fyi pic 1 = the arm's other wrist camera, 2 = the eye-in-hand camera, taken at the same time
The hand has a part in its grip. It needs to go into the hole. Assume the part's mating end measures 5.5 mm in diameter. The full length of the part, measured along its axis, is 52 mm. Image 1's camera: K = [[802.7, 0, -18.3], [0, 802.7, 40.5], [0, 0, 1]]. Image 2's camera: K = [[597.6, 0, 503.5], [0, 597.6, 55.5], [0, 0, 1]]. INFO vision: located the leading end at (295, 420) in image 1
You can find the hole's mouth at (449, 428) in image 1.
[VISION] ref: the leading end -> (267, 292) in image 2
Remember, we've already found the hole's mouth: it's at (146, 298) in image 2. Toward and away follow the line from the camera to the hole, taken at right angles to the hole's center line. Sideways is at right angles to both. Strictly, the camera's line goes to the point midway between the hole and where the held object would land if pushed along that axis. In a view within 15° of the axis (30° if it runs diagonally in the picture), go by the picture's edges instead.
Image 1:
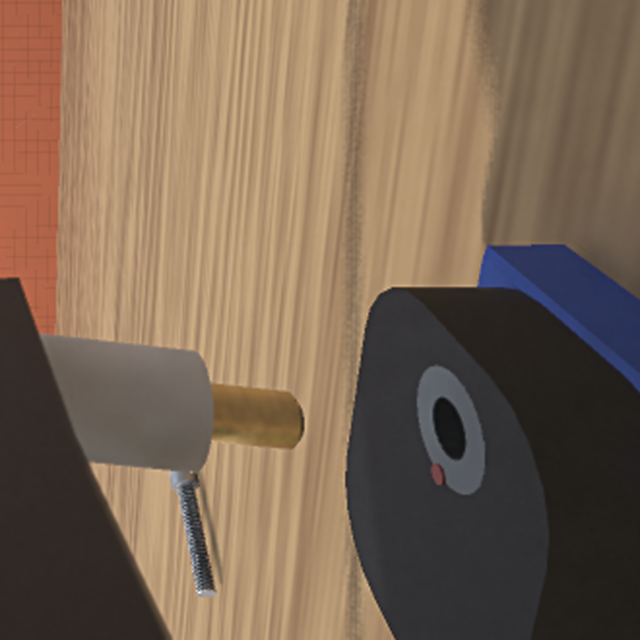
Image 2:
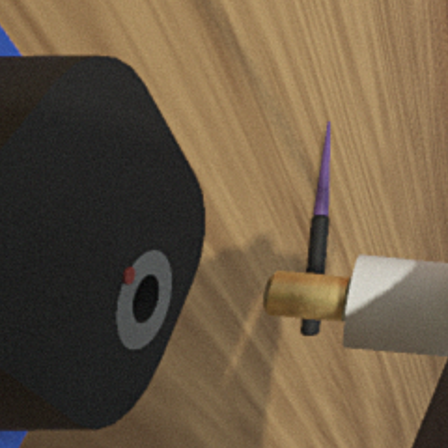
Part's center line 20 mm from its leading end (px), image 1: (106, 400)
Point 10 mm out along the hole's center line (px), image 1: (351, 428)
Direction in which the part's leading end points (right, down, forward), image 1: [0.99, 0.13, 0.07]
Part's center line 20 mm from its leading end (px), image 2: (420, 306)
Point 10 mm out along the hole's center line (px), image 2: (223, 297)
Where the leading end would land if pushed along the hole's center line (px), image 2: (149, 292)
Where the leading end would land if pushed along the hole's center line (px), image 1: (444, 420)

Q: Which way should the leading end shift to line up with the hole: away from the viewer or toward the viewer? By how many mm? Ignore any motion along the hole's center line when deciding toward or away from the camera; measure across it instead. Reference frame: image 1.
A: Toward, 0.5 mm

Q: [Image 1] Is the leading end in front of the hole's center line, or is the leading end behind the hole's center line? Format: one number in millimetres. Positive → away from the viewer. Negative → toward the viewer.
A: 0.5

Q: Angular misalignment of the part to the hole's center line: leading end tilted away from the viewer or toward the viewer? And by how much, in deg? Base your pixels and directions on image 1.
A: Away, 7.0°

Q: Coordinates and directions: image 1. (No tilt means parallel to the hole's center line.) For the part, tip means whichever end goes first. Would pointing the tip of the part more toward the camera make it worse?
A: No

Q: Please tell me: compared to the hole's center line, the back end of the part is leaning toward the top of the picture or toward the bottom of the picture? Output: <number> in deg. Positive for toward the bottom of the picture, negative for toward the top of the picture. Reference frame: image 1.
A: -5.5

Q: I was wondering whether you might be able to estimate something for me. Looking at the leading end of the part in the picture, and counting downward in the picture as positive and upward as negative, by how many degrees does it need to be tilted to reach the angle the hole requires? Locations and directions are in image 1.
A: -5.5°

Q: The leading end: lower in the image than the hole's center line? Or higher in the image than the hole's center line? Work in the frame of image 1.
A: Higher
